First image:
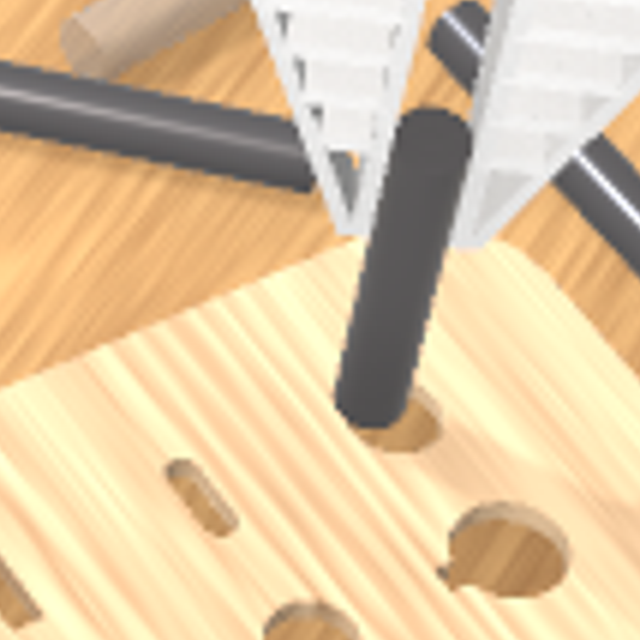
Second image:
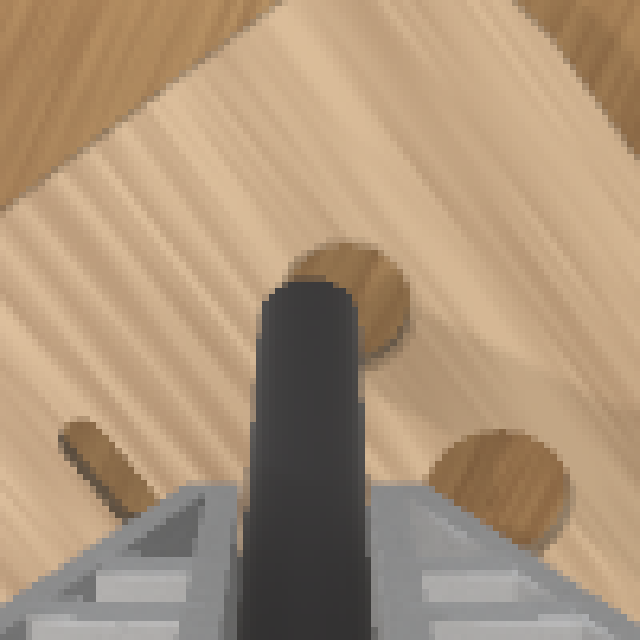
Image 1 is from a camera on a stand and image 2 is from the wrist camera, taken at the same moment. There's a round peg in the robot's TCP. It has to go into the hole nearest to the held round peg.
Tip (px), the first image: (370, 397)
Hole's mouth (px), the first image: (396, 411)
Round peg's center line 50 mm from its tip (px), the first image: (415, 208)
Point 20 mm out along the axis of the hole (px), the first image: (414, 321)
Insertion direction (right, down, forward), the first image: [-0.02, 0.60, 0.80]
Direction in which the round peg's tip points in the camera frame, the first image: [-0.01, 0.46, 0.89]
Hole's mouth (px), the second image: (347, 308)
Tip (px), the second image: (309, 322)
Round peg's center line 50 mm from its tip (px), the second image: (305, 599)
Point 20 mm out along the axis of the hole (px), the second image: (348, 368)
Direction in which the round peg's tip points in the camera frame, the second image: [0.01, -0.38, 0.93]
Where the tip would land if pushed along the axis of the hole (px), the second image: (309, 313)
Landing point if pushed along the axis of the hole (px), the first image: (367, 411)
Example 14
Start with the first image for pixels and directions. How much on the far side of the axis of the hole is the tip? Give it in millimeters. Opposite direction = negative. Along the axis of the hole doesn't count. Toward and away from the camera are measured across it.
-1.0
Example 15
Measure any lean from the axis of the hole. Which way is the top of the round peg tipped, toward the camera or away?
toward
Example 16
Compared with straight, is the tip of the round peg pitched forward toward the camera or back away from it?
The tip is pitched back away from the camera.
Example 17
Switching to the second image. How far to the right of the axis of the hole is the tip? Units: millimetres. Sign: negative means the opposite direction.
-4.2
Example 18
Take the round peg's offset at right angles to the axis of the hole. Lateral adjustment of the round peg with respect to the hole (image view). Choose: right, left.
Right
